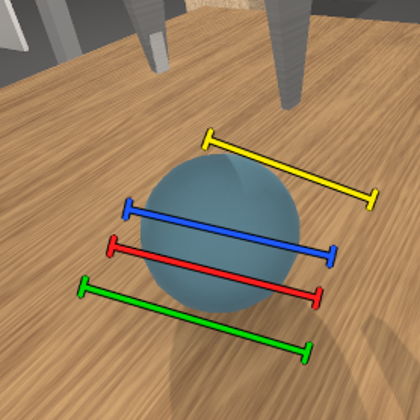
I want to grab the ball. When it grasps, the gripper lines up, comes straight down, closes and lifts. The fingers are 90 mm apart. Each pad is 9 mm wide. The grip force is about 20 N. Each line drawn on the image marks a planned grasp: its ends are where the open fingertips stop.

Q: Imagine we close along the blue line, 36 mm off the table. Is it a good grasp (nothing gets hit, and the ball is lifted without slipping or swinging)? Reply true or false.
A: true
